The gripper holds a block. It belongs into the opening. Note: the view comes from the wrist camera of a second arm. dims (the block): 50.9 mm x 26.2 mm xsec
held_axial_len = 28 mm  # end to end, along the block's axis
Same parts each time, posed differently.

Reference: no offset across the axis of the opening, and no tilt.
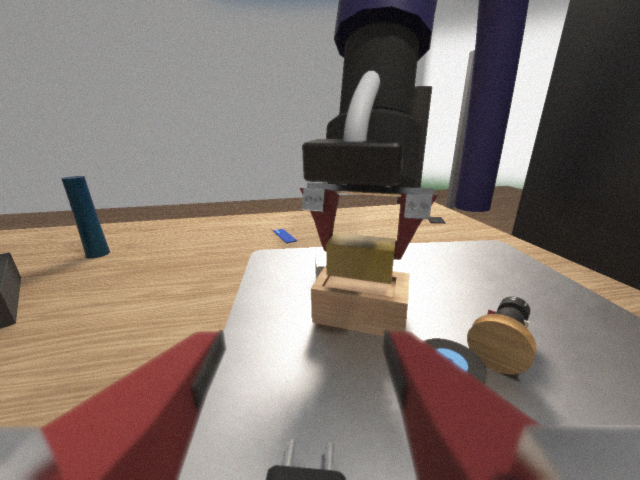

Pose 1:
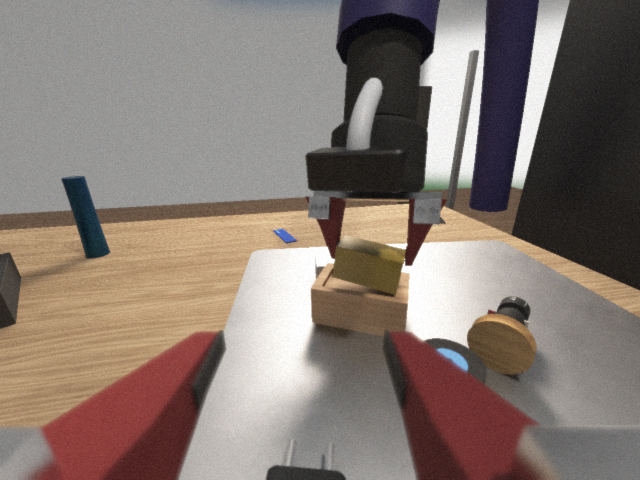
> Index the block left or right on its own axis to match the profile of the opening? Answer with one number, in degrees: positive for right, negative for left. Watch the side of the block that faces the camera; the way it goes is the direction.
2
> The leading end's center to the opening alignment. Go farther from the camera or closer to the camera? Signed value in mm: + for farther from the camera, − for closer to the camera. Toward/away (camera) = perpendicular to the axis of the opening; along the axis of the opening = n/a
2
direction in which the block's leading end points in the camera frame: [-0.11, 0.91, 0.40]

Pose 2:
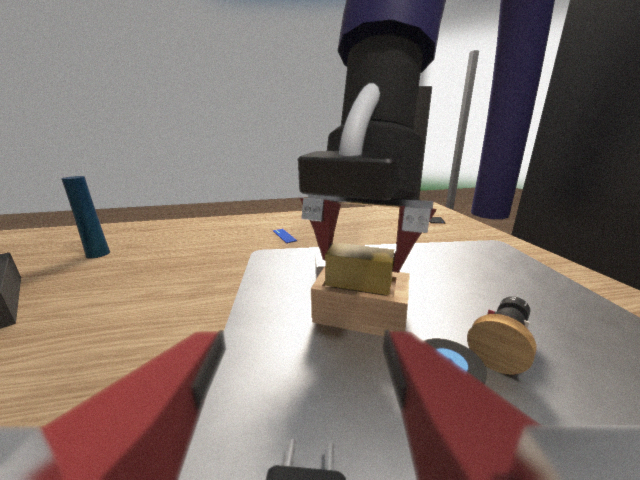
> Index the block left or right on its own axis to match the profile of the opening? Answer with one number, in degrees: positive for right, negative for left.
0
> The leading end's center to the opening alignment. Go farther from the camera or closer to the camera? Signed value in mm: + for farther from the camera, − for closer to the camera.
3
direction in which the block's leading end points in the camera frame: [0.01, 0.93, 0.37]

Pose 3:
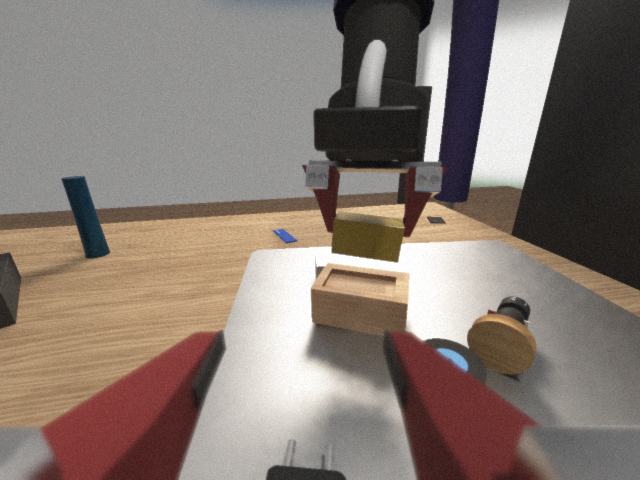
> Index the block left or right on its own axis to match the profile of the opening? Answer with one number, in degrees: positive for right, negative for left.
-6
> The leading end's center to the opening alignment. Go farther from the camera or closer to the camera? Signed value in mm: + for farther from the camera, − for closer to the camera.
0
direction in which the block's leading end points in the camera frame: [-0.07, 0.94, 0.34]

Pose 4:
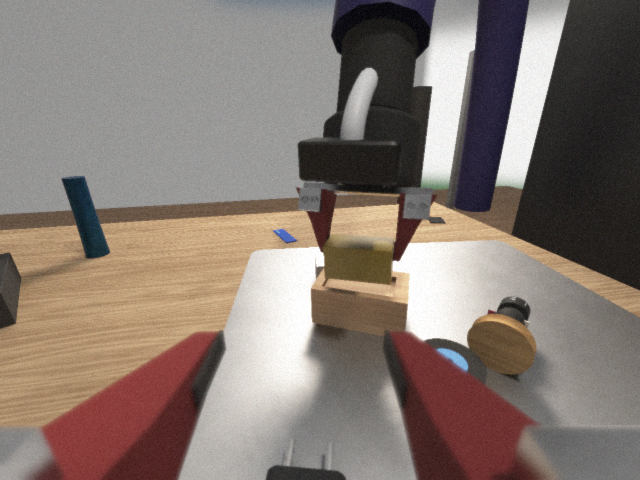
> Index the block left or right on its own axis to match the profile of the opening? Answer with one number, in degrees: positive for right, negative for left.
0
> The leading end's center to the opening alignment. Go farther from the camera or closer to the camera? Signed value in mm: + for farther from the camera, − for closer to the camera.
4
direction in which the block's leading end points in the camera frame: [0.06, 0.92, 0.38]

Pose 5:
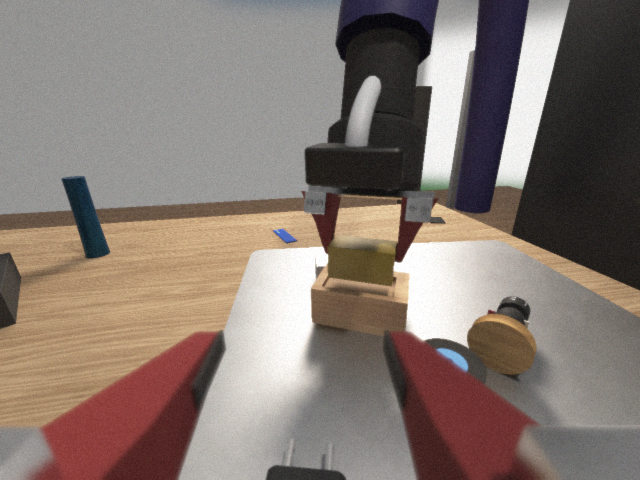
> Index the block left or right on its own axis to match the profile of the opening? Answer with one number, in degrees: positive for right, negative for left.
0
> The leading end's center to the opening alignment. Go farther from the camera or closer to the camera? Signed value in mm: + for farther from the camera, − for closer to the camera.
-2
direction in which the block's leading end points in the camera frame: [0.01, 0.93, 0.37]

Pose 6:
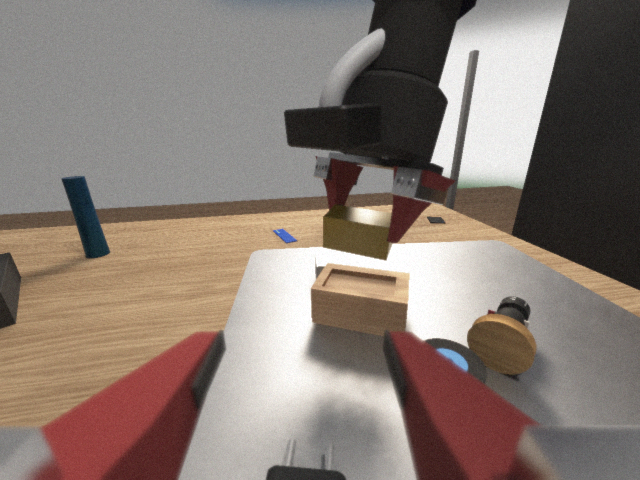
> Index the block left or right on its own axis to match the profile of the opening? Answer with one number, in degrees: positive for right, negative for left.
4
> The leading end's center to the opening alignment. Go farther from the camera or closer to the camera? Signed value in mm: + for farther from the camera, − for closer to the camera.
-3
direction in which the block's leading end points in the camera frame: [0.00, 0.87, 0.49]
